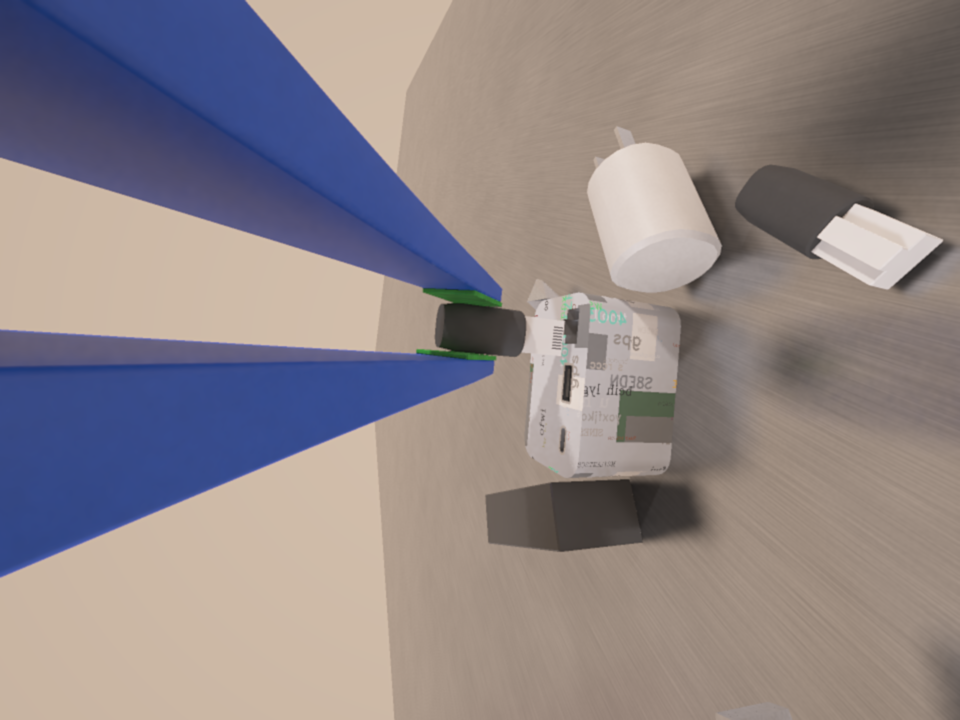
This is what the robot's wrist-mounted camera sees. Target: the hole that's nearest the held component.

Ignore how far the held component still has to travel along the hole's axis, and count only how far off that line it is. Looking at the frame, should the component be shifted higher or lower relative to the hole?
Higher
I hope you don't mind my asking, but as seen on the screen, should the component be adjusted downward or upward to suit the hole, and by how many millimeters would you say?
Upward, 4.7 mm
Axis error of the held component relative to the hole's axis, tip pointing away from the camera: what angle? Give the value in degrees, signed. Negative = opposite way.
0
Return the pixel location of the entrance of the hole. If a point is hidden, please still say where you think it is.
(572, 326)
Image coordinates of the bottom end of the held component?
(557, 338)
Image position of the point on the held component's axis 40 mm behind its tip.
(443, 325)
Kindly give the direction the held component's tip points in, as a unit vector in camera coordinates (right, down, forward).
[0.94, 0.08, 0.34]
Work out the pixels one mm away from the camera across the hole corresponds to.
1.6
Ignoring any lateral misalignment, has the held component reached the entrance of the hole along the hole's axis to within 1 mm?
no
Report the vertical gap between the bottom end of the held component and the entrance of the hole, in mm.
5.0 mm
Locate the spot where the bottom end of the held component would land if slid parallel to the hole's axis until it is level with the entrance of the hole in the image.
(570, 339)
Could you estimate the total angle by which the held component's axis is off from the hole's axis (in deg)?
0 deg
